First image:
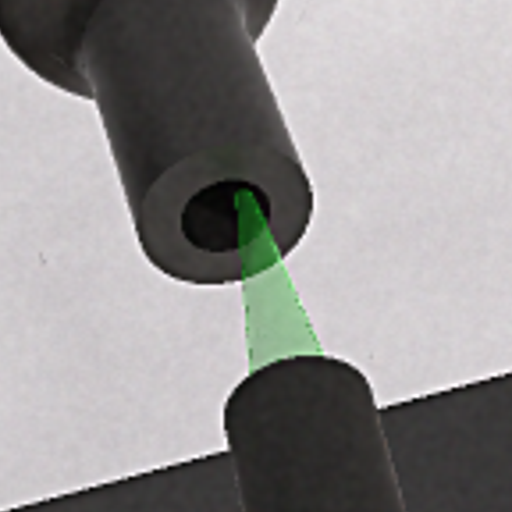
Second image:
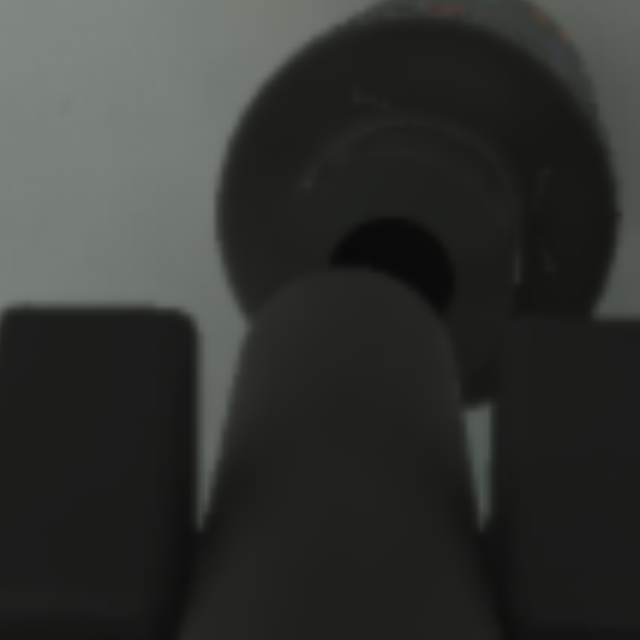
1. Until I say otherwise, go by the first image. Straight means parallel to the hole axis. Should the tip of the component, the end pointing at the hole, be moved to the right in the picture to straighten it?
No
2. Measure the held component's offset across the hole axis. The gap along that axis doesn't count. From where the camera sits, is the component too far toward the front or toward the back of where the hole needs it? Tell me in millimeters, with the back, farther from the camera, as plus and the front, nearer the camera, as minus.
-1.5 mm
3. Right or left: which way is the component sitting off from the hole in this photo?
right
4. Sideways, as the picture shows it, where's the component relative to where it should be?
Too far right
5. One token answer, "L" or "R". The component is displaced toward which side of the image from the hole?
R
